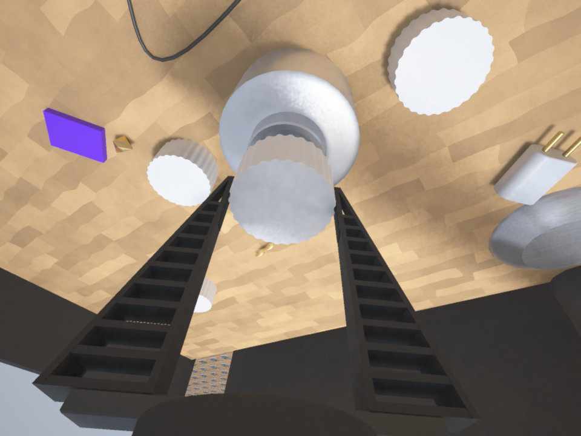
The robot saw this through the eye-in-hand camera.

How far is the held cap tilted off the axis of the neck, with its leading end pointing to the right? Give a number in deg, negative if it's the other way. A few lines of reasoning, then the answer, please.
Leading end at [284, 178]
20 mm back along its center line: [282, 197]
If it were straight, that would be at [281, 198]
The difference has a component of 1.0 px to the right
At about 1.71 px/mm, that's 1.0 / 1.71 = 0.6 mm
Its tail end leans asin(0.6 / 20) = 2° that way, so its leading end points to the left
=> -2

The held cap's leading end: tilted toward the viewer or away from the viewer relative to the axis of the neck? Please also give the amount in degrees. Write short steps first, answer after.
If it were straight, the held cap would be seen about 36° from end-on
It's seen about 32° from end-on
Its tail end leans 36 - 32 = 4° toward the viewer, so its leading end points away from the viewer
=> 4° away

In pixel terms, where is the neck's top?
[285, 160]

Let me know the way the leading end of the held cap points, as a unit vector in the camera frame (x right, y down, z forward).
[0.04, -0.64, 0.76]

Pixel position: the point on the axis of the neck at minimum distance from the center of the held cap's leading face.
[283, 176]

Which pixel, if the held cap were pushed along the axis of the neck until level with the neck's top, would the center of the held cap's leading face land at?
[287, 163]
